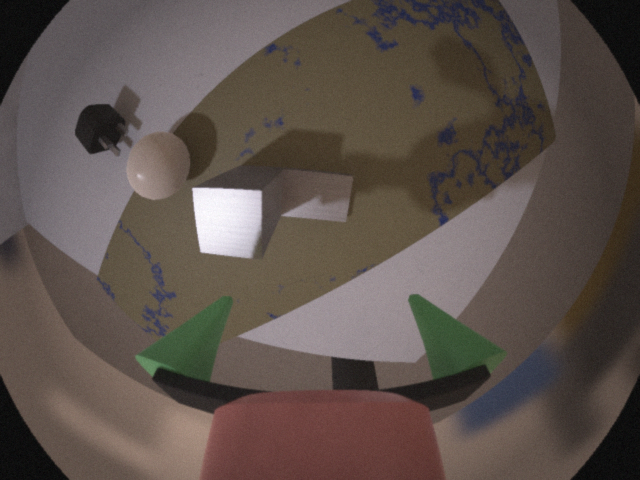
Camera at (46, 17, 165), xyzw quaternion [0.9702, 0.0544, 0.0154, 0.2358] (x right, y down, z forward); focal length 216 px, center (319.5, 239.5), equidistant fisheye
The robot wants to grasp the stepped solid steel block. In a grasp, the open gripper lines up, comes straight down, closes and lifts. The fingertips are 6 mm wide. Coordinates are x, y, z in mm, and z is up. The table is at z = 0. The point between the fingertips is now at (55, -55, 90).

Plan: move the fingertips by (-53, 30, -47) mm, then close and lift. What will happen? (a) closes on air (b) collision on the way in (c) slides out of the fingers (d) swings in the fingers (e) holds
e

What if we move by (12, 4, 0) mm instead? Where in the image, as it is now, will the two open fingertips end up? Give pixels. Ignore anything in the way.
(254, 297) and (430, 292)

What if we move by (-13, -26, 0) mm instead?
(219, 328) and (371, 331)

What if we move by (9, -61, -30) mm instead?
(266, 331) and (379, 329)

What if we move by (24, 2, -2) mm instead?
(279, 300) and (445, 292)

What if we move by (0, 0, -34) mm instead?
(249, 262) and (390, 261)

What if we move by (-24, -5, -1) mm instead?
(194, 297) and (360, 302)

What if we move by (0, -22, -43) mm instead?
(255, 281) and (378, 280)

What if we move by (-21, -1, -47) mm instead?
(226, 249) and (354, 249)
